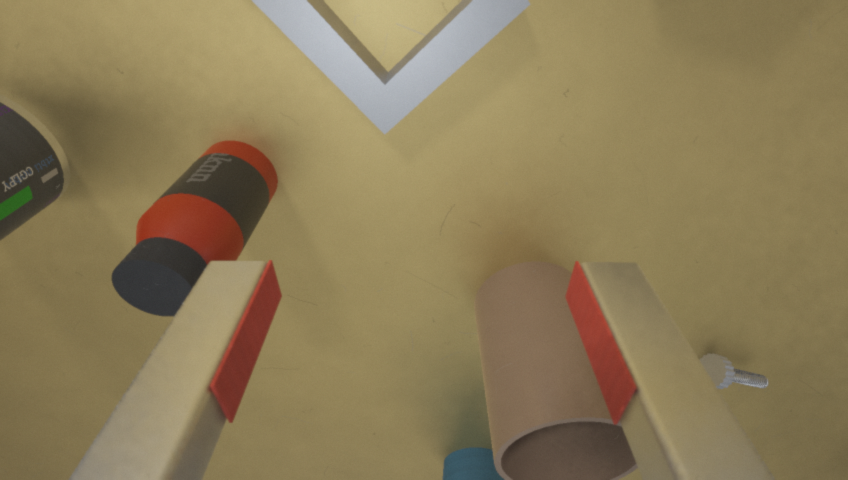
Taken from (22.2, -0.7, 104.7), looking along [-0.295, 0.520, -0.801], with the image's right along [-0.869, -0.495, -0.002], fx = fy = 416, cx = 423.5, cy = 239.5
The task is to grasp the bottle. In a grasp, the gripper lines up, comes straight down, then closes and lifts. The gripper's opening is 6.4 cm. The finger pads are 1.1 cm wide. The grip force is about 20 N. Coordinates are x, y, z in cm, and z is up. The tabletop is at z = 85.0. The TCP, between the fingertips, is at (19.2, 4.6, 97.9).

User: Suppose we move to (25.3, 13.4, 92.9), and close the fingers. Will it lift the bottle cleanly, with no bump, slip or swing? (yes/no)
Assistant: yes

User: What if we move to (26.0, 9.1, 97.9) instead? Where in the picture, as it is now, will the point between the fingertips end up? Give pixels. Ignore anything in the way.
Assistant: (63, 295)

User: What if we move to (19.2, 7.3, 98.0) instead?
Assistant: (371, 349)

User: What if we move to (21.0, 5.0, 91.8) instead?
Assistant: (369, 140)
